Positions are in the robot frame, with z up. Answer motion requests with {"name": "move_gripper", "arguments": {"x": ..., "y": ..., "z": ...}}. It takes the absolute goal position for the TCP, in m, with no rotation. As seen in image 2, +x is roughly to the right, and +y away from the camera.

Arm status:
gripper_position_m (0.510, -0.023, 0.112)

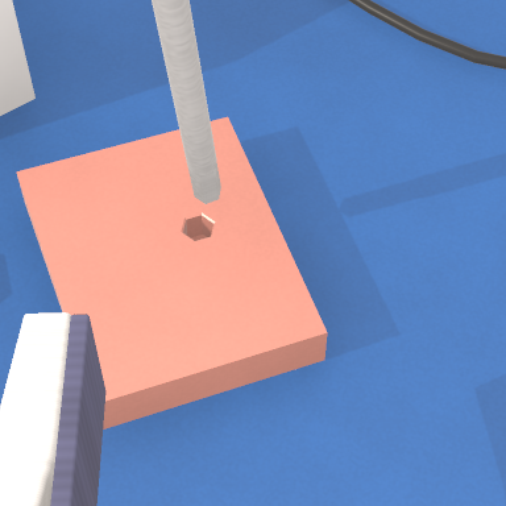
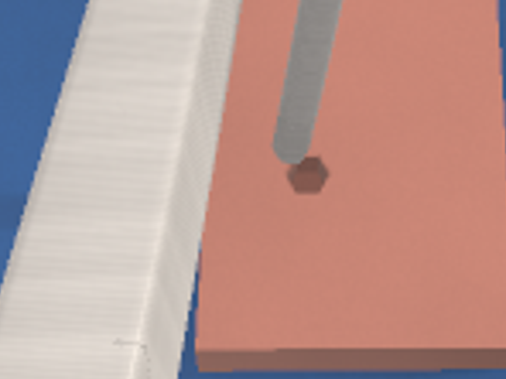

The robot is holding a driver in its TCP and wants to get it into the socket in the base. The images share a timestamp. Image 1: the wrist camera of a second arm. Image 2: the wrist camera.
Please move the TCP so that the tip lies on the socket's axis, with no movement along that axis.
{"name": "move_gripper", "arguments": {"x": 0.512, "y": -0.023, "z": 0.112}}
